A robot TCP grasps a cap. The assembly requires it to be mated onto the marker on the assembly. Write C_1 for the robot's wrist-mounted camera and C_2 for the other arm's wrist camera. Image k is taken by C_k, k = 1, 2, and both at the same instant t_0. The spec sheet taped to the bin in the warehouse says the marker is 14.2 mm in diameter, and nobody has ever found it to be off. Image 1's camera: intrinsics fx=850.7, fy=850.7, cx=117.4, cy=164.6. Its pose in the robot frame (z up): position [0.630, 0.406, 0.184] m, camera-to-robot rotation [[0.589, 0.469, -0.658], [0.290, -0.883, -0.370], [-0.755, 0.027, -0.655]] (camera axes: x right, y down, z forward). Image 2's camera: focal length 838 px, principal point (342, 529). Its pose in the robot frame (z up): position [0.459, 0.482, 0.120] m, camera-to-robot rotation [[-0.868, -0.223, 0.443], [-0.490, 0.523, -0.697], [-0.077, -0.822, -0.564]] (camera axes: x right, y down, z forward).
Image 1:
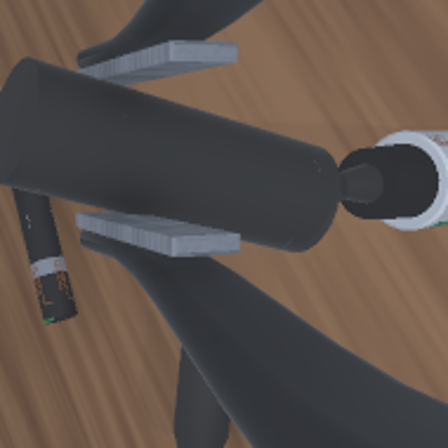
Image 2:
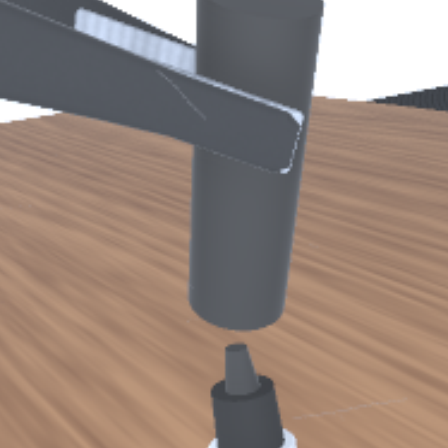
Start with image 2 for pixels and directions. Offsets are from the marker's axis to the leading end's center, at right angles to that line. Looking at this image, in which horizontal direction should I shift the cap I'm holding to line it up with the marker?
To the left.

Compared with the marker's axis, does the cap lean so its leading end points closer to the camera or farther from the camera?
Farther

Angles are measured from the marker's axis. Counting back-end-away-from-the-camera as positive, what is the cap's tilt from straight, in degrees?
-17.3 degrees

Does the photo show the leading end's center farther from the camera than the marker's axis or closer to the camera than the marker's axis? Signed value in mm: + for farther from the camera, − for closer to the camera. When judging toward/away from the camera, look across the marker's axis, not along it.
+1.6

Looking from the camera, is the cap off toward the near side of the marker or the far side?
Far side

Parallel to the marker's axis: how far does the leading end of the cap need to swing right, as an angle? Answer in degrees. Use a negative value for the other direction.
+11.1

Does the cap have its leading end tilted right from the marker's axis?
No
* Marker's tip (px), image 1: (337, 185)
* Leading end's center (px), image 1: (303, 199)
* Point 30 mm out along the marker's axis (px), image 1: (220, 194)
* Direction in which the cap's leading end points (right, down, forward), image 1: [0.87, 0.23, 0.44]
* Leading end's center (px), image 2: (236, 302)
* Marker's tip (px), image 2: (236, 347)
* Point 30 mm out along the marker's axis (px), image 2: (210, 184)
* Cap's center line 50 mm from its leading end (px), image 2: (259, 13)
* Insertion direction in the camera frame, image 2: [0.08, 0.82, 0.56]
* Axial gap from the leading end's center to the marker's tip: 8.3 mm
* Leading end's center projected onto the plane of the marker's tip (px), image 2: (242, 343)
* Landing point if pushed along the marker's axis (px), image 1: (332, 196)

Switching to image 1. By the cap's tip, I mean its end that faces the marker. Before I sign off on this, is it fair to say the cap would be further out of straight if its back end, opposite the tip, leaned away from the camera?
Yes

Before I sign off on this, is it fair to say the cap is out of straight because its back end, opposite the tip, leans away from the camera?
Yes

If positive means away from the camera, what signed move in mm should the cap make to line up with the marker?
-1.3 mm

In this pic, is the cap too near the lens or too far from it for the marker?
Too far
